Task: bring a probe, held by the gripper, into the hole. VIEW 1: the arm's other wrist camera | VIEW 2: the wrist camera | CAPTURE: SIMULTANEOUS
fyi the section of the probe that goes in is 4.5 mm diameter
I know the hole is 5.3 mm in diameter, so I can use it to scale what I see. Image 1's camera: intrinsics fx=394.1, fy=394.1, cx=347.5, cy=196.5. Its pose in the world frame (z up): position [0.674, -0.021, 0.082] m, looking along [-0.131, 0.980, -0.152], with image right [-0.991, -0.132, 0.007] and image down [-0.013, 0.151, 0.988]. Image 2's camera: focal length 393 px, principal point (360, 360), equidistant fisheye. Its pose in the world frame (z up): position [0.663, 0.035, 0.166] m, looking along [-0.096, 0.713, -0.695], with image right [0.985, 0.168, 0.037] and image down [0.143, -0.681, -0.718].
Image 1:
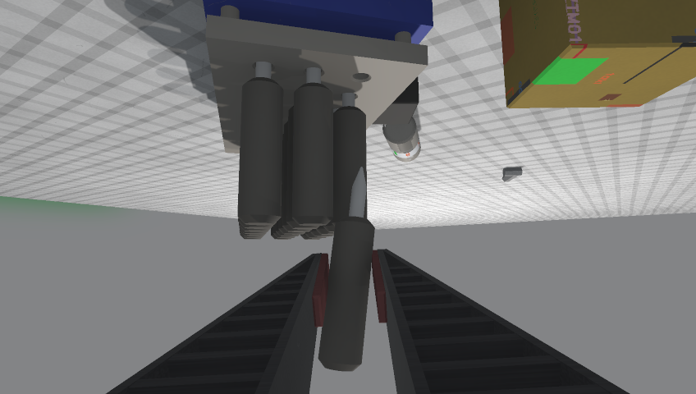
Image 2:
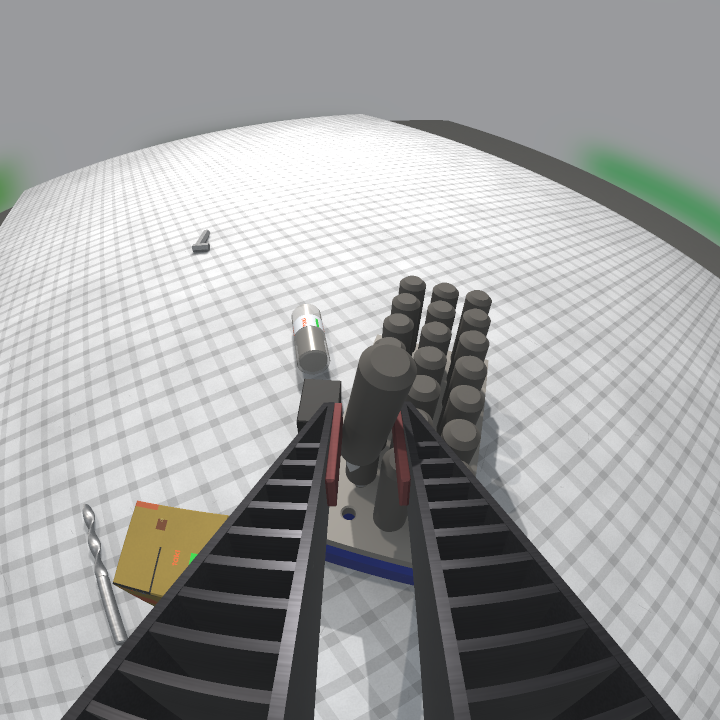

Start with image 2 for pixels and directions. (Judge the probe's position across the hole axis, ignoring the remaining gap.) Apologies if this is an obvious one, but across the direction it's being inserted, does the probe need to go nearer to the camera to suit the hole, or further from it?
nearer
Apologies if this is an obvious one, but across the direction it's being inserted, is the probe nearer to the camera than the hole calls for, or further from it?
further
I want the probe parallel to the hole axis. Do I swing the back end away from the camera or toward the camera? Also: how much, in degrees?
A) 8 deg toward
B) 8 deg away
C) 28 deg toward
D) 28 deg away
B
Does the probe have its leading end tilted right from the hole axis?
no
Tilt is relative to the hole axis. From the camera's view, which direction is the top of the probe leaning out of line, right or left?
Right
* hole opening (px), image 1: (360, 77)
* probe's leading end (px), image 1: (361, 167)
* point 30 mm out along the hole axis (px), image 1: (362, 169)
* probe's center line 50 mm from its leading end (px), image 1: (342, 333)
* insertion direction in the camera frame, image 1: [-0.01, -0.99, 0.15]
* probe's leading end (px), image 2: (350, 470)
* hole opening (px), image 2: (349, 513)
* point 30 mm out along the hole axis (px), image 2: (350, 475)
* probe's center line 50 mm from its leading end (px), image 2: (381, 385)
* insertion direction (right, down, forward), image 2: [-0.04, 0.72, 0.69]
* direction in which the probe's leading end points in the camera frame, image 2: [-0.15, 0.61, 0.78]
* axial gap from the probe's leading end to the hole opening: 28.6 mm
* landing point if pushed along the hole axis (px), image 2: (349, 507)
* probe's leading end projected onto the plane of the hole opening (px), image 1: (360, 81)
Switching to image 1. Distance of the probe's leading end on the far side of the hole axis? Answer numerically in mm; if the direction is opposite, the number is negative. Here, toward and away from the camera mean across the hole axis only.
2.6
